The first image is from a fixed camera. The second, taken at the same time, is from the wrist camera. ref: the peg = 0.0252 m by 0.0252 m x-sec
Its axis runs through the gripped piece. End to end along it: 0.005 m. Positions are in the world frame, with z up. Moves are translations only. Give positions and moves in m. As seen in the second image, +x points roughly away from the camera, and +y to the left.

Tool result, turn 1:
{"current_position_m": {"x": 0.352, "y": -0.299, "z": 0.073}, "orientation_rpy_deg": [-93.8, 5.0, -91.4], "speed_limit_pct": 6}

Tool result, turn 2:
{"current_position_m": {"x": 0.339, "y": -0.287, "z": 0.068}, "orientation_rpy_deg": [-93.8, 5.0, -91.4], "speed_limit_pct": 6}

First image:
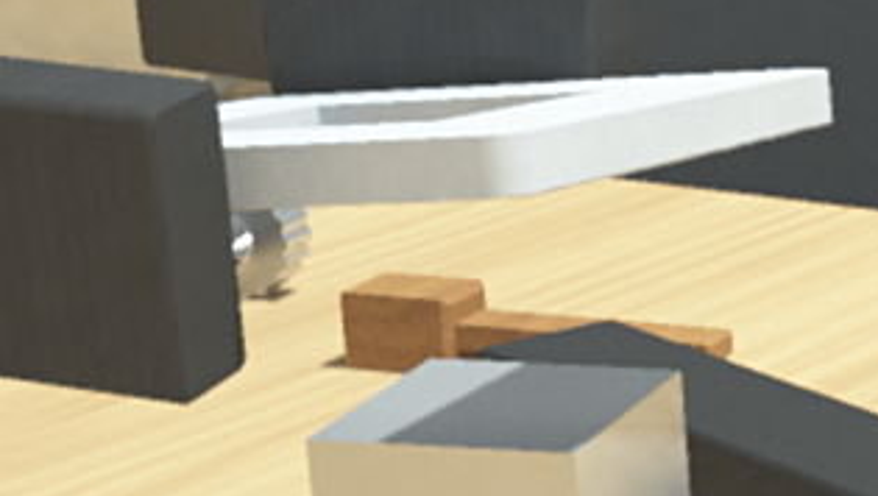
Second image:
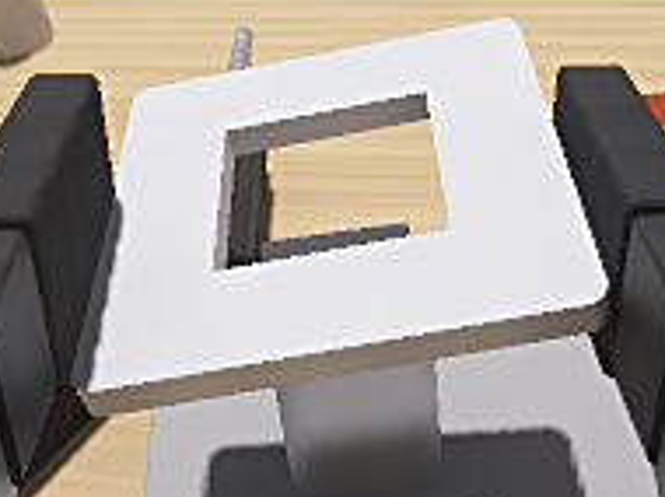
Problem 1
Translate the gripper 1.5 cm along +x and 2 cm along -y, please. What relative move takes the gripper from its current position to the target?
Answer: {"x": 0.015, "y": -0.020, "z": 0.000}
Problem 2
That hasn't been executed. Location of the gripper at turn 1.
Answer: {"x": 0.352, "y": -0.299, "z": 0.073}
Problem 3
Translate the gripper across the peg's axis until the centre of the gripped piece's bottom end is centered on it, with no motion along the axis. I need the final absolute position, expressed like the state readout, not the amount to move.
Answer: {"x": 0.348, "y": -0.286, "z": 0.068}
